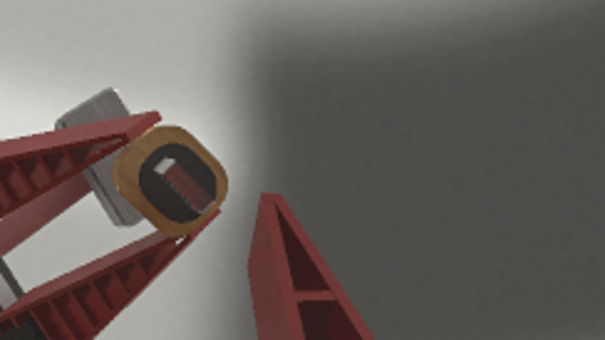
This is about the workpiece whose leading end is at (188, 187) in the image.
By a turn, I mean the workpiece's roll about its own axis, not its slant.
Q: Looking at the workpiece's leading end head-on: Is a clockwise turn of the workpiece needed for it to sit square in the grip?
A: yes
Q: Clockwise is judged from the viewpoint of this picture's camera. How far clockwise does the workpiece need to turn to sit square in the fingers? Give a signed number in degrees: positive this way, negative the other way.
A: +12
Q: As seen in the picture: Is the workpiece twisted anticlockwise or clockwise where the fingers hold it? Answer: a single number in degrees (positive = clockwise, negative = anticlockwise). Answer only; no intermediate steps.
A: -12
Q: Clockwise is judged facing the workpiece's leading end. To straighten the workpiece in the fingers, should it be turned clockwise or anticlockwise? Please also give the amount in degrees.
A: clockwise, 12 deg
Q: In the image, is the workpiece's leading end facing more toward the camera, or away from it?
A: toward
